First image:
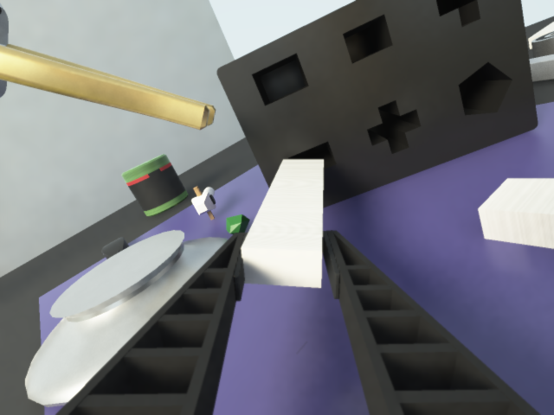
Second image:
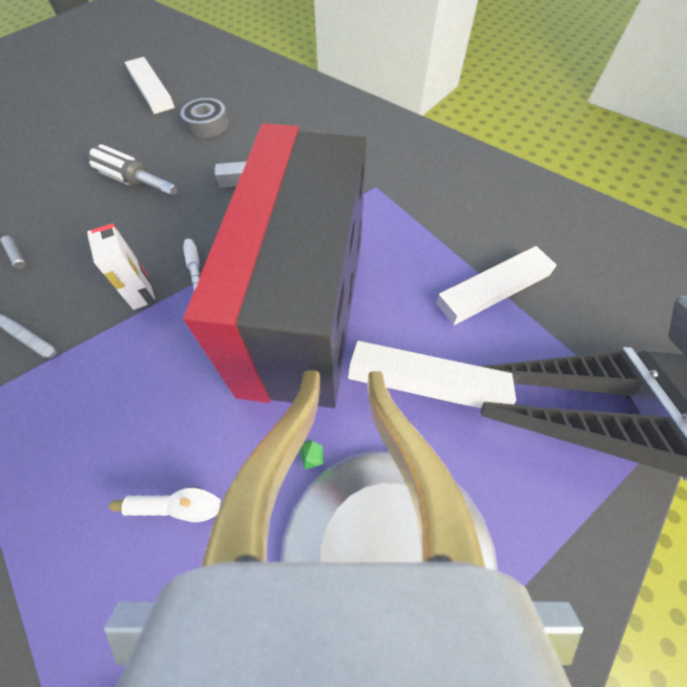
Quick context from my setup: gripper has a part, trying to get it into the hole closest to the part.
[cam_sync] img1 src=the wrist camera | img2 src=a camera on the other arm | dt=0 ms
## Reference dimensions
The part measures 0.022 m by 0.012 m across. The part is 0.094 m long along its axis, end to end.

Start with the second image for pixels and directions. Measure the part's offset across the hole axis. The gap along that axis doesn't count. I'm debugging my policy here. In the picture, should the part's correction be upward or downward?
Upward

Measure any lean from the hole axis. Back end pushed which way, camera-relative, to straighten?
Away from the camera.

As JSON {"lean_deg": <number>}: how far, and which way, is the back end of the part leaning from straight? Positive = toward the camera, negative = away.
{"lean_deg": 3}

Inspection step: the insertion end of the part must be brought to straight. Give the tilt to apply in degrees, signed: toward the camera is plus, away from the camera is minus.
3°

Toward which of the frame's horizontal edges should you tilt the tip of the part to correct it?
Toward the bottom edge

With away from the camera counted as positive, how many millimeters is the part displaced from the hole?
-2 mm
